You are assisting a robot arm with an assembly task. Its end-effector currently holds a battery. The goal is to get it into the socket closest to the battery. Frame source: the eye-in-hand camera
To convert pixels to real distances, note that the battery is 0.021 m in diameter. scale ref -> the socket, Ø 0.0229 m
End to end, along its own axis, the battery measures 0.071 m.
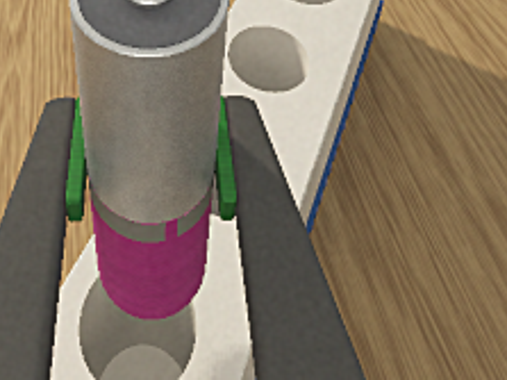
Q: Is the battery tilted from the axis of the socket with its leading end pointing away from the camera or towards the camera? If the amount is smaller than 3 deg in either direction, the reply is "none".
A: none

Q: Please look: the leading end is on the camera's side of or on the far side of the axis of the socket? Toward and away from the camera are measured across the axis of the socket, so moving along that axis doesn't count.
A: far side

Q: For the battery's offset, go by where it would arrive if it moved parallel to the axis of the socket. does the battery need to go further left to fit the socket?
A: yes

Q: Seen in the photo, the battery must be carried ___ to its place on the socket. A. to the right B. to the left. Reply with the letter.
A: B

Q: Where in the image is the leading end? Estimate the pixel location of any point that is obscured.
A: (151, 254)

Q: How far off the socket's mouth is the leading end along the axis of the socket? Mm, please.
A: 12.7 mm

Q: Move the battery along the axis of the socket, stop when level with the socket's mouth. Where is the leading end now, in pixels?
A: (152, 285)

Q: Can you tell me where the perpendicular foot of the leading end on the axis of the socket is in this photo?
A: (135, 293)
